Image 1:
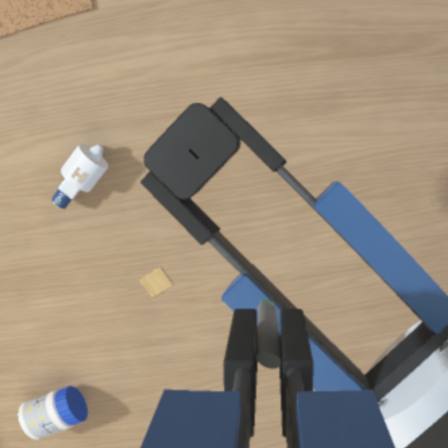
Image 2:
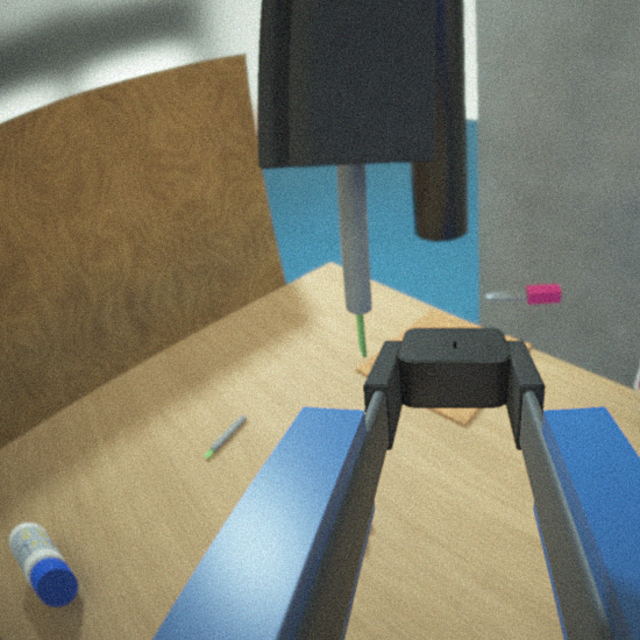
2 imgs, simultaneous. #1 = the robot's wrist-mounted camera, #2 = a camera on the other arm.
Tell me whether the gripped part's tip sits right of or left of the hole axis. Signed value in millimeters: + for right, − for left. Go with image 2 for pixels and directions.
-19.8
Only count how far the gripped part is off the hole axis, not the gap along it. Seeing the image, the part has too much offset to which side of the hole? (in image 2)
The left
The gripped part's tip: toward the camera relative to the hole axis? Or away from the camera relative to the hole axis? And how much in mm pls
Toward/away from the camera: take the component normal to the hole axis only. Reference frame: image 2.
Toward, 52.7 mm
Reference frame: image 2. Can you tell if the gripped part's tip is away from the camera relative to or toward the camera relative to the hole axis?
Toward
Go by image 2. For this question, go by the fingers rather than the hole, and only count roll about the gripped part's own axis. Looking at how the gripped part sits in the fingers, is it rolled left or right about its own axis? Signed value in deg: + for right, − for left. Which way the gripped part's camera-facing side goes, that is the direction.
-23
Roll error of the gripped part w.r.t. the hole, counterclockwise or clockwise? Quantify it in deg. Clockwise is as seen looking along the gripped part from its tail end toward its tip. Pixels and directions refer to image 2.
Counterclockwise, 21 degrees
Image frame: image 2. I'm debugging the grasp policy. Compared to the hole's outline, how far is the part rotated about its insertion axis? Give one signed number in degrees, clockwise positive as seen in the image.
-21°
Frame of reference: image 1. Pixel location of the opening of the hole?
(193, 154)
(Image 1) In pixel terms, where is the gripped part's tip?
(267, 301)
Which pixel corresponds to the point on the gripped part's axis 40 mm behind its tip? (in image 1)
(268, 350)
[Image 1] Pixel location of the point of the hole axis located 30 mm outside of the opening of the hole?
(179, 156)
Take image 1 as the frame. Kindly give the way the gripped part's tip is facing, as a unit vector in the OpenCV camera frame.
[-0.01, -0.19, 0.98]
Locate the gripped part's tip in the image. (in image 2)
(362, 352)
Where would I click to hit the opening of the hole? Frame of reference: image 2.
(454, 344)
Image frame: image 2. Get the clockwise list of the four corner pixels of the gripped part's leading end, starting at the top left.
(358, 346), (362, 346), (367, 357), (363, 358)
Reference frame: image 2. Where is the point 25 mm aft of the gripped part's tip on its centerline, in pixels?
(352, 199)
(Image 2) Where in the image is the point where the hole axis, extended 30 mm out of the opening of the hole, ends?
(455, 247)
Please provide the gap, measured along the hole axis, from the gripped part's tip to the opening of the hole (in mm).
24.0 mm
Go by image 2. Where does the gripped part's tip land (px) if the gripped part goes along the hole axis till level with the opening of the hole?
(375, 462)
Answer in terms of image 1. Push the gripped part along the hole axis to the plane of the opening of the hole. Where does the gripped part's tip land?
(267, 281)
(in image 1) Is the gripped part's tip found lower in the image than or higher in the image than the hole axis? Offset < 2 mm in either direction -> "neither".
Lower
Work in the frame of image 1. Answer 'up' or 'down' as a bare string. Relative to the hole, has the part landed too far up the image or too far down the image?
down
